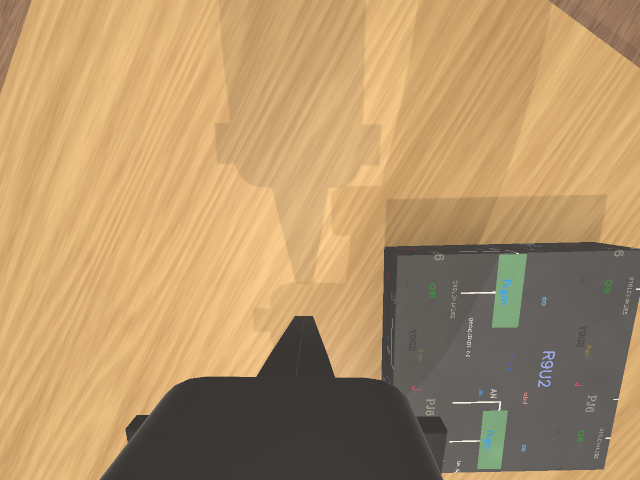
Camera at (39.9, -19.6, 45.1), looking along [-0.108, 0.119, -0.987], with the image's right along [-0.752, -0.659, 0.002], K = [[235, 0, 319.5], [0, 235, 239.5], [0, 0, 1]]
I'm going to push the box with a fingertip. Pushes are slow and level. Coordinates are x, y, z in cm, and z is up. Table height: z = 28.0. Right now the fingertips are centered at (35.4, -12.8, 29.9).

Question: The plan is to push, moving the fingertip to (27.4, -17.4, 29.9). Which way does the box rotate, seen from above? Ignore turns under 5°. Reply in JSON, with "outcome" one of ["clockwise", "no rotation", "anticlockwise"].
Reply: {"outcome": "no rotation"}
